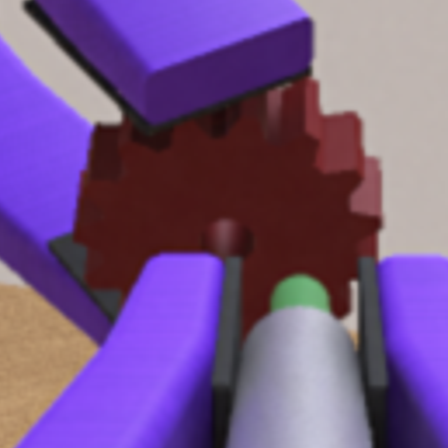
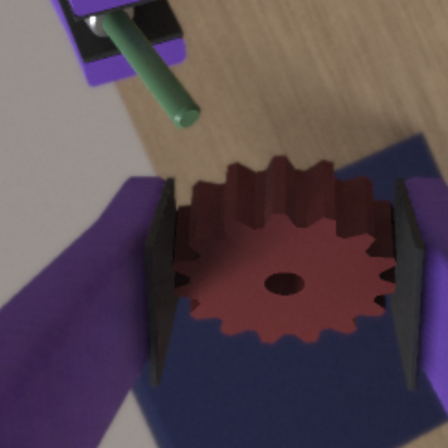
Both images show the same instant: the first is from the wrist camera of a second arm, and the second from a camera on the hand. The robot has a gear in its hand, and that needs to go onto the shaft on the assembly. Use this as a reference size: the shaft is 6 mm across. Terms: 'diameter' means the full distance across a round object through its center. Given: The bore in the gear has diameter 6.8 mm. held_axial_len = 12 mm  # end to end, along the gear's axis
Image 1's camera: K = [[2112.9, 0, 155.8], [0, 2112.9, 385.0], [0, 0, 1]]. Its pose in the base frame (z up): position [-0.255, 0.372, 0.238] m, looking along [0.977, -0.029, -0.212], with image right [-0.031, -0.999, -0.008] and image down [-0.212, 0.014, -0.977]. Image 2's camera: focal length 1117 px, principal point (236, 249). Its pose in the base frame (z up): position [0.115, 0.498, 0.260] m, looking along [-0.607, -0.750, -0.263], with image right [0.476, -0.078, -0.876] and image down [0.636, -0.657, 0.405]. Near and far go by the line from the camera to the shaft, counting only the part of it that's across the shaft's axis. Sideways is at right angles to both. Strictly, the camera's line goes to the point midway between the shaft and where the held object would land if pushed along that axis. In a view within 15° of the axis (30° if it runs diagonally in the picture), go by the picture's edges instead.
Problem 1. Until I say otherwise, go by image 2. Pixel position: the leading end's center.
(285, 227)
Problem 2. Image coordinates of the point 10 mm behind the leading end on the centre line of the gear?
(284, 275)
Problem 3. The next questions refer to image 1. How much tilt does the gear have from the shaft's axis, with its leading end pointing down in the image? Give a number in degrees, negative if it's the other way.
+32
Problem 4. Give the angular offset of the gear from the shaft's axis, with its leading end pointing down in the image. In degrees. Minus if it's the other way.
+32
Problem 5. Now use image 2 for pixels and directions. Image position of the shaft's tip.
(189, 118)
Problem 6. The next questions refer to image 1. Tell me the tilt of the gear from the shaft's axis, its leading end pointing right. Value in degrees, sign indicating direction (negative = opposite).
0
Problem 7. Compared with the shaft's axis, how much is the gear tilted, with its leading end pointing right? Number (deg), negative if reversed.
0
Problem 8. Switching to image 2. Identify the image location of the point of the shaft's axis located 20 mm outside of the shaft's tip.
(240, 185)
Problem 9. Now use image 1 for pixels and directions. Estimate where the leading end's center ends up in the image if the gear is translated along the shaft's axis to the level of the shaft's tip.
(214, 289)
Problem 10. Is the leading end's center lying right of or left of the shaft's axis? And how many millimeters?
Left, 8.8 mm
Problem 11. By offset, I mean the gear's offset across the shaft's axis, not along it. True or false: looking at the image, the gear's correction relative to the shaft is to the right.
True
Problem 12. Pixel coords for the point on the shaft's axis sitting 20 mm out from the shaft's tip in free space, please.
(299, 276)
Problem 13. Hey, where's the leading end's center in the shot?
(227, 242)
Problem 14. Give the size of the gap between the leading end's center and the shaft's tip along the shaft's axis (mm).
38.5 mm
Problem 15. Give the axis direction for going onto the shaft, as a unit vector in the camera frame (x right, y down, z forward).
[-0.07, 0.19, -0.98]
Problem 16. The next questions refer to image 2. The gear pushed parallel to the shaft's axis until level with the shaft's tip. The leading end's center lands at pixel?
(179, 90)
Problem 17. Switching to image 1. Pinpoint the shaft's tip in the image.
(299, 303)
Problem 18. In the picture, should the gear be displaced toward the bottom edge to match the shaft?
Yes
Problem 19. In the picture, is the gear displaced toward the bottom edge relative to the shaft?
No
